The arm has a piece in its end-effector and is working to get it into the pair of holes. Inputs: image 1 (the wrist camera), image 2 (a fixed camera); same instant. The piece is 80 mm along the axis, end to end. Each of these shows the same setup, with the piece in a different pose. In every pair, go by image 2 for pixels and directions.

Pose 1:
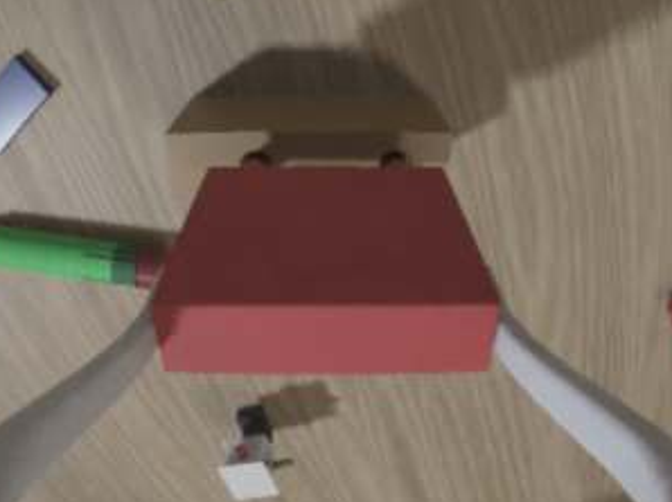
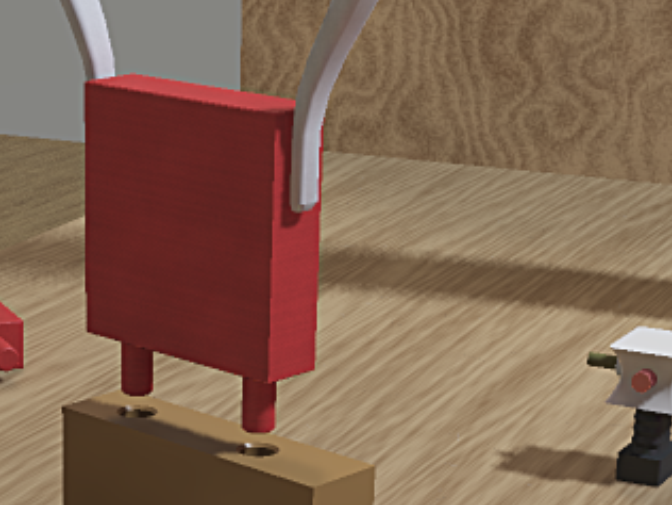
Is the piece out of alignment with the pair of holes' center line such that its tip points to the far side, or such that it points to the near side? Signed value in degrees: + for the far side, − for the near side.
0.0
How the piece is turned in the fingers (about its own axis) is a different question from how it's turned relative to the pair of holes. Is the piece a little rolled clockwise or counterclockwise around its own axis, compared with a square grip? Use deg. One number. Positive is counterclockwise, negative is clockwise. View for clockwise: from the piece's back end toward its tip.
0.0
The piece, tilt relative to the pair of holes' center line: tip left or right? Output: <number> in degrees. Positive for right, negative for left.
0.0
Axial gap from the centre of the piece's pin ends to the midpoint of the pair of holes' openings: 5.3 mm

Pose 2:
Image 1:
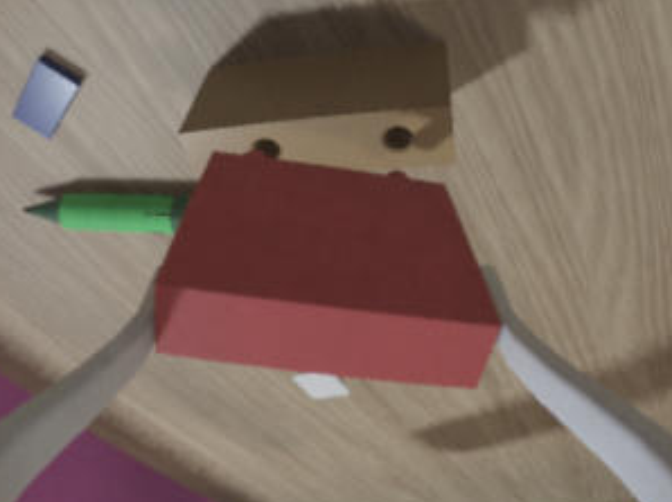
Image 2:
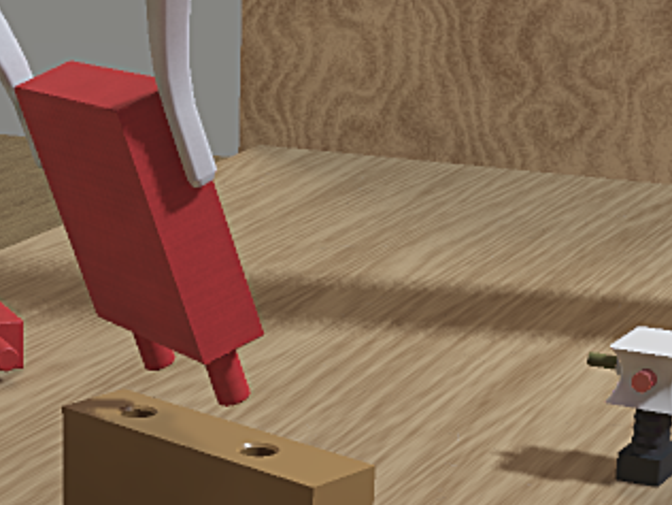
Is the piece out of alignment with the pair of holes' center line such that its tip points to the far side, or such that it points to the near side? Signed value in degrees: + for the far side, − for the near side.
+5.4
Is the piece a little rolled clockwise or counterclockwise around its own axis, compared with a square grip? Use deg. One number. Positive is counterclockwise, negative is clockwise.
-8.8
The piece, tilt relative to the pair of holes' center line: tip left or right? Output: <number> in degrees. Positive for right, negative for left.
+18.8
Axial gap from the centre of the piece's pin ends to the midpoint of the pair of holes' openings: 13.0 mm

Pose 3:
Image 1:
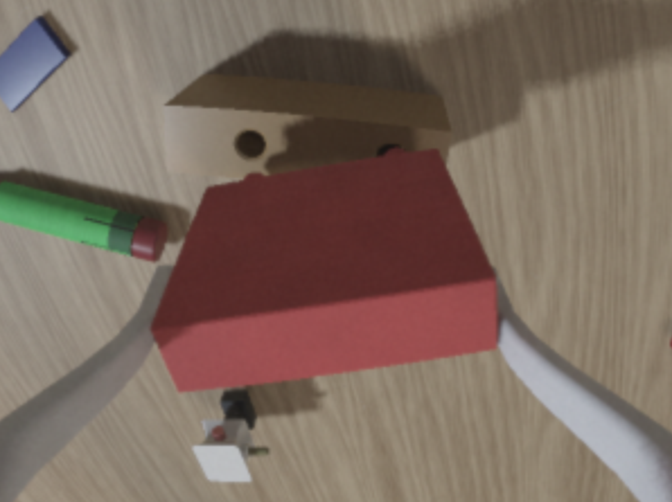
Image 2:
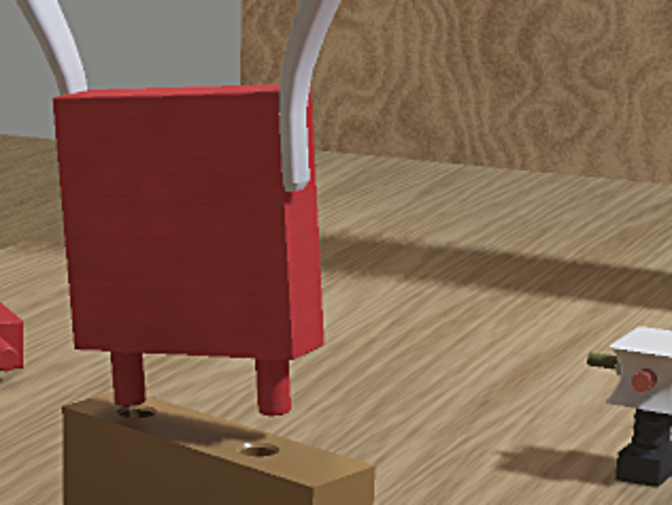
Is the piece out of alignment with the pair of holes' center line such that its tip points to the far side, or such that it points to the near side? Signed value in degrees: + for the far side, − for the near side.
-4.1
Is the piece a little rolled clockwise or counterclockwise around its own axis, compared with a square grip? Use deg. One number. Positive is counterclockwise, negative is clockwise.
+10.3
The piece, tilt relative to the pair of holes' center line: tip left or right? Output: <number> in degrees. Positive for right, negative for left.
+4.7
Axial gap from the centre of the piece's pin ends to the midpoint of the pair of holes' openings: 4.4 mm

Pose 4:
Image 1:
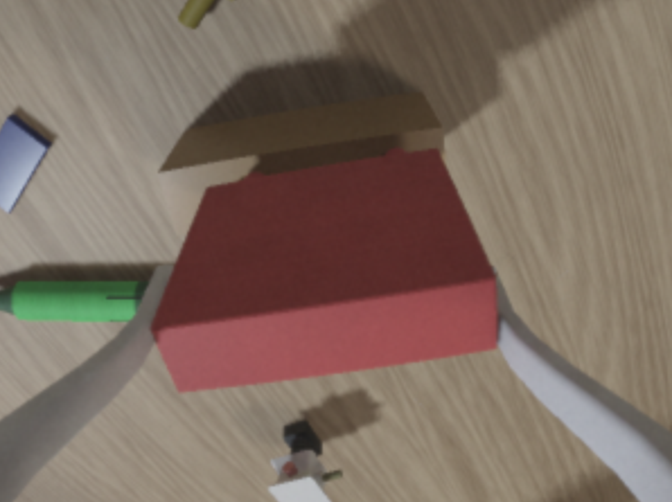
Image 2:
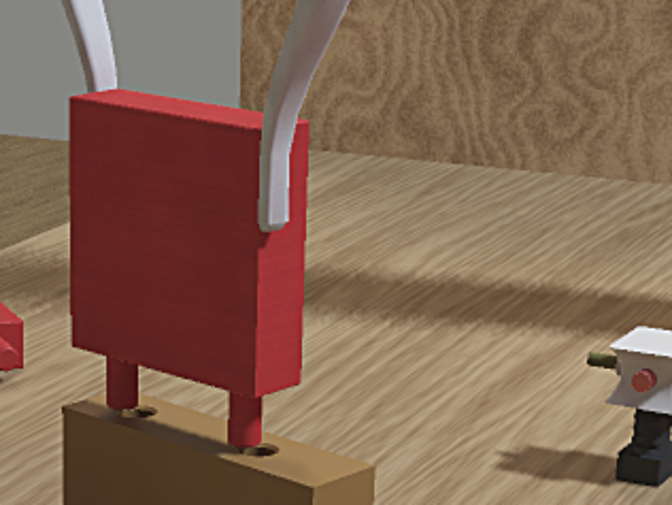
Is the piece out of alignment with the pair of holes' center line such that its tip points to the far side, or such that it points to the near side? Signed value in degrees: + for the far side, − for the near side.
0.0
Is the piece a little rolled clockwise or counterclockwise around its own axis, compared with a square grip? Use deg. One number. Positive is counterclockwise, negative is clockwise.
+10.4
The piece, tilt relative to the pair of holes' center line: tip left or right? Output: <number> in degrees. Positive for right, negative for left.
0.0
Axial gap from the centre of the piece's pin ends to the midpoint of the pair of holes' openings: 1.7 mm

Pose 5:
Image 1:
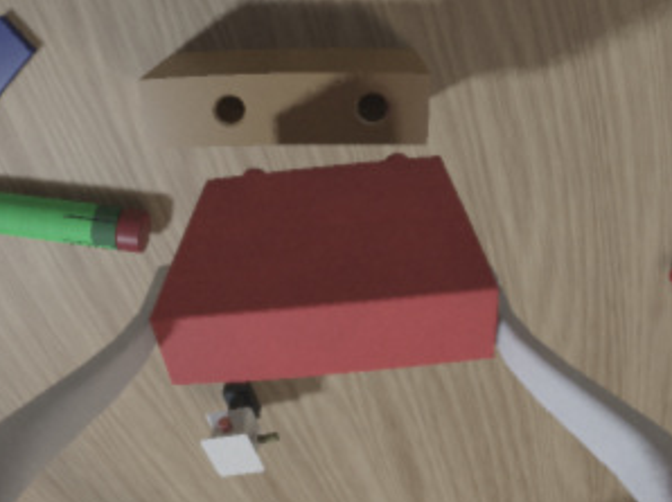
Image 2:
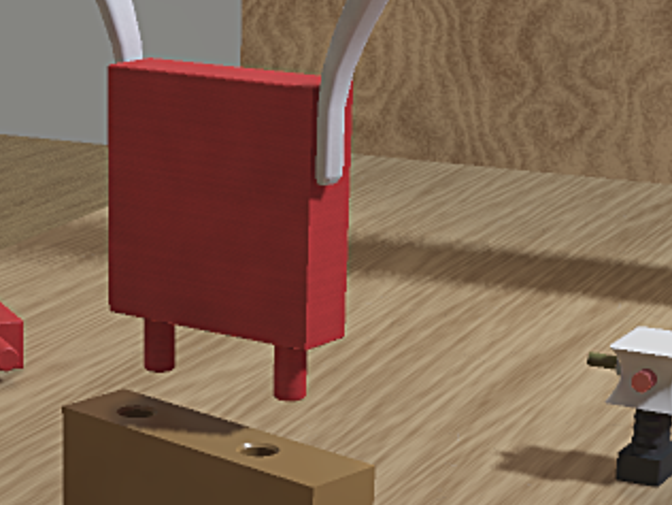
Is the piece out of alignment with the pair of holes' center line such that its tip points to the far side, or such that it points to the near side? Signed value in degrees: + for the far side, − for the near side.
-1.0
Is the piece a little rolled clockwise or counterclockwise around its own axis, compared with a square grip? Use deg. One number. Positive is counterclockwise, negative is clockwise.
+6.4
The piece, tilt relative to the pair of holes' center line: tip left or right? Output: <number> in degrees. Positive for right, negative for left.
+0.3
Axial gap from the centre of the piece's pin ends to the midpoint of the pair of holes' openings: 7.1 mm
